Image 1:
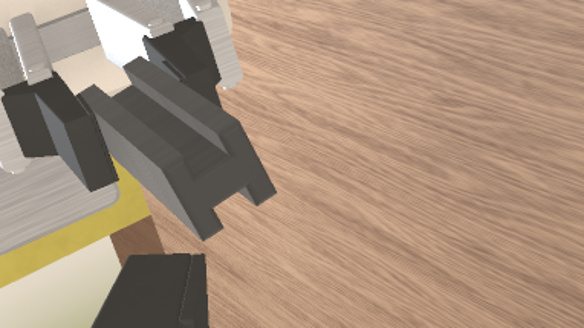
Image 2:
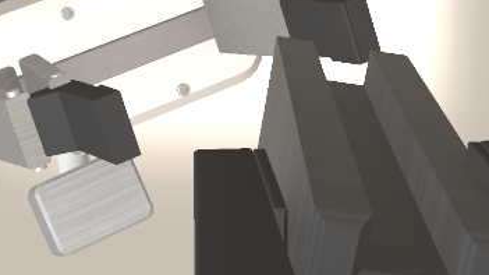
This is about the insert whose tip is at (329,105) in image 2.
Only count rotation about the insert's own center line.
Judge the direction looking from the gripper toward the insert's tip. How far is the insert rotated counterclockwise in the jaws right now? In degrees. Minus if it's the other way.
-9
